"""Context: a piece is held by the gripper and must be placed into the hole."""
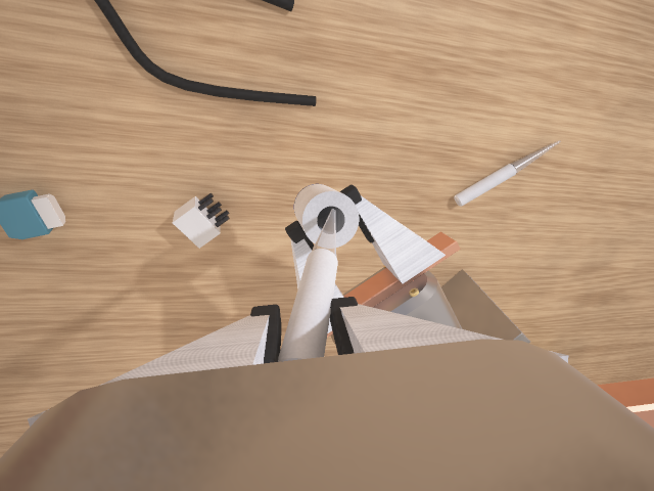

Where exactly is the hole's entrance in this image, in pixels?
(331, 220)

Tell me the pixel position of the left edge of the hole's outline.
(317, 220)

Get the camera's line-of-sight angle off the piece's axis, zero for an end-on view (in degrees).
24°

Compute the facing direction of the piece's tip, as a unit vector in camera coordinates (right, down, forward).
[0.10, -0.48, 0.87]

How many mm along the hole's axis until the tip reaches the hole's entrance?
Hard to tell when looking along the axis: probably 0 to 18 mm. A look from the side would help.

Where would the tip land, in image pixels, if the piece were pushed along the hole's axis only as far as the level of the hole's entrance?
(332, 210)

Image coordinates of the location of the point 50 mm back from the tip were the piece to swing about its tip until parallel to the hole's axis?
(363, 234)

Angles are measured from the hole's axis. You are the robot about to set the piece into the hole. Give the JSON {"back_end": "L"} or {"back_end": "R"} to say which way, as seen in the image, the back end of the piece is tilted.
{"back_end": "L"}

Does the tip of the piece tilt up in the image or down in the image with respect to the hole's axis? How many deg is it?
up, 15°

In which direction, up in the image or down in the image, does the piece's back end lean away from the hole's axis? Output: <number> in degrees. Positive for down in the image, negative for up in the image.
15

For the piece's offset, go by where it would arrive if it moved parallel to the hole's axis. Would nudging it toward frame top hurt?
Yes

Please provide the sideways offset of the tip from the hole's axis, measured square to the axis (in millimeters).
4.4 mm
